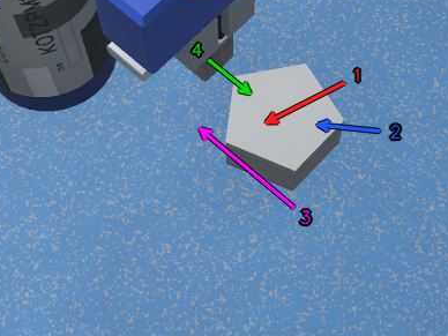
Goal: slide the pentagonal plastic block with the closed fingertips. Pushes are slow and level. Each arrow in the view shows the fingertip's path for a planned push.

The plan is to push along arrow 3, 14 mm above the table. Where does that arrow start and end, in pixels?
From (293, 206) to (200, 129)

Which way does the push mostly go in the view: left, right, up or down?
left

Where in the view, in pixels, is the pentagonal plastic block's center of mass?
(280, 125)

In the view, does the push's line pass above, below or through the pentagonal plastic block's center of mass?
Below it

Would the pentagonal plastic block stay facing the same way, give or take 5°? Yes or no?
No
